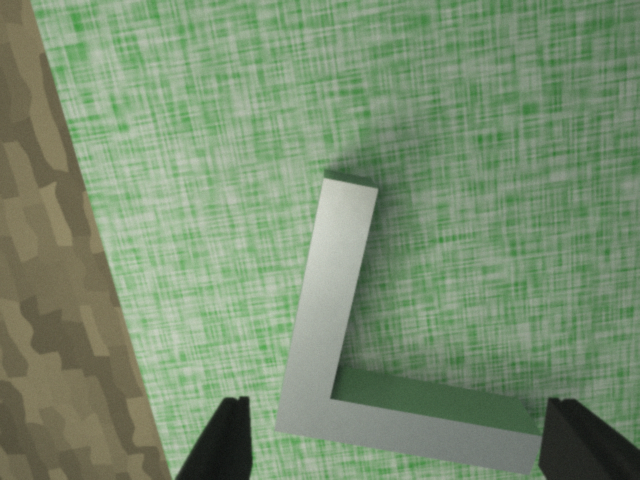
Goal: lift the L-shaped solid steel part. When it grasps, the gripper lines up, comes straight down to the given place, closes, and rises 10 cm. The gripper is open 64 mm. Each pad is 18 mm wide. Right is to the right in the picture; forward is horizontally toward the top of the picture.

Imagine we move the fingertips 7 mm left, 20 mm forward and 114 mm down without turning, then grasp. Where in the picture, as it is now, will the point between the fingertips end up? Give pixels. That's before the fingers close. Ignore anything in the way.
[345, 221]

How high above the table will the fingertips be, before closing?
37 mm

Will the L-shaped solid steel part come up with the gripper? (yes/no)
no

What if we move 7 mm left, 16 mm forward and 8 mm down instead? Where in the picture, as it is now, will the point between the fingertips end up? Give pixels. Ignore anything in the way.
[365, 346]

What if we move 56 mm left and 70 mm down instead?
[216, 302]
